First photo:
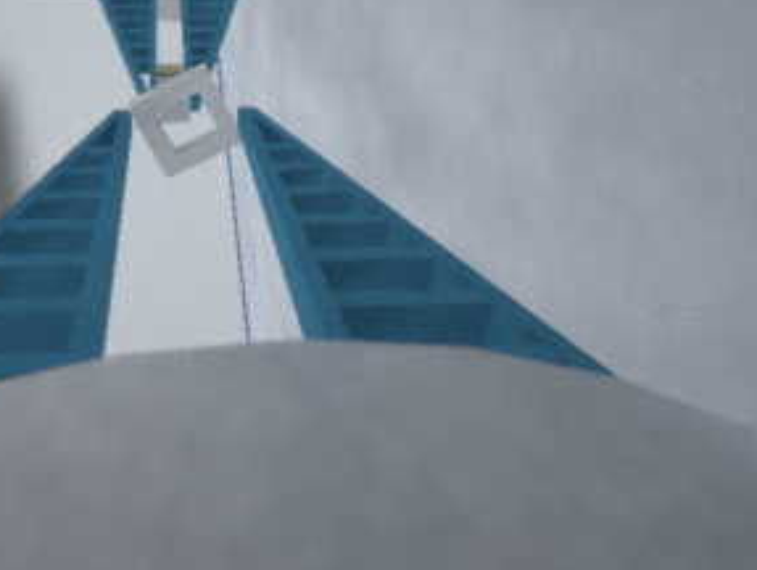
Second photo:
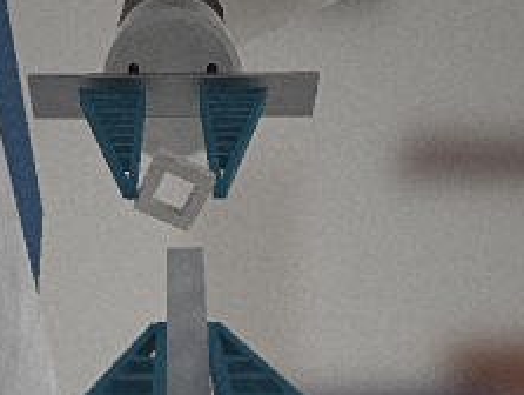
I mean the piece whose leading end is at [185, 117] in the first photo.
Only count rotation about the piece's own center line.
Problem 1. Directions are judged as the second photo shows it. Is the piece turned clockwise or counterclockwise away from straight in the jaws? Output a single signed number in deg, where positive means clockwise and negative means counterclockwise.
26
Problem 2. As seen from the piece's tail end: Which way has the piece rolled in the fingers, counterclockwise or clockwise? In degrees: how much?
26° counterclockwise
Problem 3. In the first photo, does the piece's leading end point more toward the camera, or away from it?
away
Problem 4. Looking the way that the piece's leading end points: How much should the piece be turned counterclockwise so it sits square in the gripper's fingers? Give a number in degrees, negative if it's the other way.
-26
